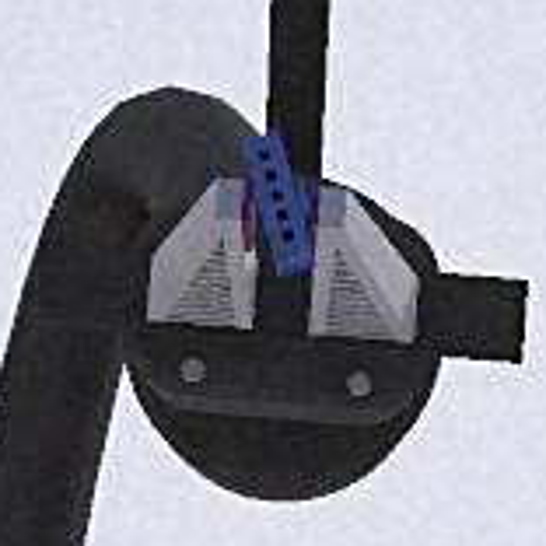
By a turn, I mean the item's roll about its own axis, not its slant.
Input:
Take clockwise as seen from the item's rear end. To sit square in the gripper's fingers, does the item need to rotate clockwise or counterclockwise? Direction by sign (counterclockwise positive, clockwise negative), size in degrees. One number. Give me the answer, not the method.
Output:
20.7

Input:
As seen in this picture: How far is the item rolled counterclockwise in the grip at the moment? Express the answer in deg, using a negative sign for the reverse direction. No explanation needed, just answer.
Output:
20.7

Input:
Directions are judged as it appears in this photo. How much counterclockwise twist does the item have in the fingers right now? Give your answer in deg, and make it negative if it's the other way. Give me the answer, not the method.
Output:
20.7
